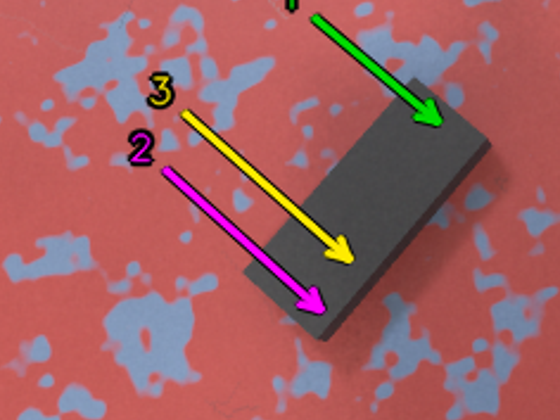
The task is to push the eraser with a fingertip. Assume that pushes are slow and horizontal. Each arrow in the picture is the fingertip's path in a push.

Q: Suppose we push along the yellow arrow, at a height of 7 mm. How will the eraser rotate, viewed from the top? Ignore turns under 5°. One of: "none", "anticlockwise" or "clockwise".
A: anticlockwise
